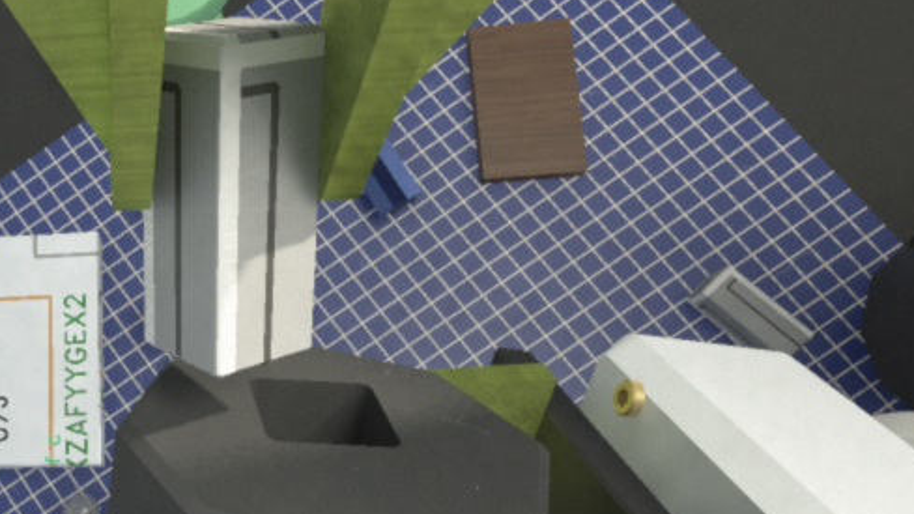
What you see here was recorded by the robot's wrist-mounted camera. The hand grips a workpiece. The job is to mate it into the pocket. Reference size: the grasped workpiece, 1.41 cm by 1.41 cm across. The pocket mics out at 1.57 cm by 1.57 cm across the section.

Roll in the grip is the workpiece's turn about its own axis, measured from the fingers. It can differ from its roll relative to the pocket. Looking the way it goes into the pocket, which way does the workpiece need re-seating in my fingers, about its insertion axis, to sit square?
Clockwise
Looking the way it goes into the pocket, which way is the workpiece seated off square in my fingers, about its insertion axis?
Counterclockwise
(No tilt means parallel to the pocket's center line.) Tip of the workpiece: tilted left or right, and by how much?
Right by 7°
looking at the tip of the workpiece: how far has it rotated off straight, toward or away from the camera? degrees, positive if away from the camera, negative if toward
-2°
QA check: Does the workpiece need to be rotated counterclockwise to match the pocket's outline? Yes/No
No
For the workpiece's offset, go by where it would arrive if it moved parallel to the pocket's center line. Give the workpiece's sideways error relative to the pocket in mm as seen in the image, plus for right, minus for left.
-12 mm
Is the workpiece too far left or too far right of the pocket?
left
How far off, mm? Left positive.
12 mm
